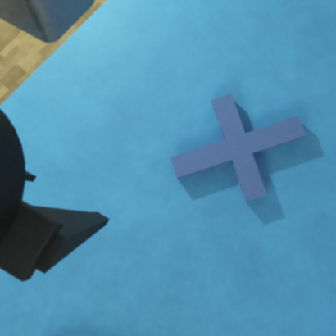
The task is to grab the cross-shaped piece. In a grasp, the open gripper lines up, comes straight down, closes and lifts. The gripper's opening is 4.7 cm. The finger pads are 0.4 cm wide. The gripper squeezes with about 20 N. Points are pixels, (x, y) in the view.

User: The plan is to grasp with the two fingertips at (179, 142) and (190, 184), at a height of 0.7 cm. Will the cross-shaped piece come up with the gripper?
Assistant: Yes
